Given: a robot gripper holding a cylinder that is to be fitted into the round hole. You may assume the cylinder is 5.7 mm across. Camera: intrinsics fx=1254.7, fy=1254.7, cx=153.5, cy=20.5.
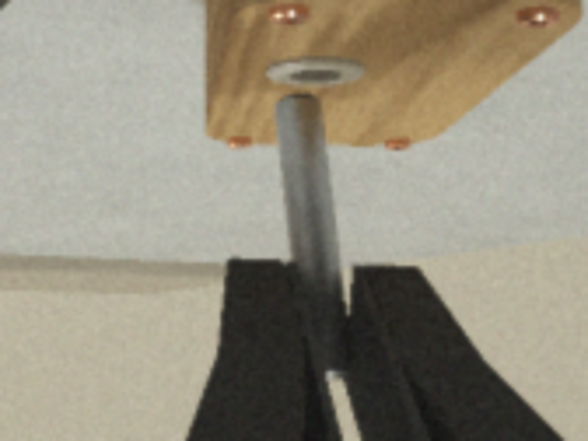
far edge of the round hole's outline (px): [315, 81]
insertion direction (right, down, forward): [0.01, -0.96, 0.27]
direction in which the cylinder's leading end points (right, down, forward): [-0.07, -0.94, 0.32]
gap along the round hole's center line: 2 mm
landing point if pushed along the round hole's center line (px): [296, 78]
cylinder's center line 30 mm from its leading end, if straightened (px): [302, 358]
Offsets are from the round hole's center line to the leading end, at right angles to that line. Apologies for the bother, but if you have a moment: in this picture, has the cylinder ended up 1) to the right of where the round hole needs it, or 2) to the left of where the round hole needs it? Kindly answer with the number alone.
2
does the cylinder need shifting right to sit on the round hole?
yes
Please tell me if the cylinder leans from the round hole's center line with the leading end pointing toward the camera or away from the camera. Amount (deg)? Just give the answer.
away, 3°
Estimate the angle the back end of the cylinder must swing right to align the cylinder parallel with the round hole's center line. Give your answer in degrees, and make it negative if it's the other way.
-5
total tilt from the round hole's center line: 6°
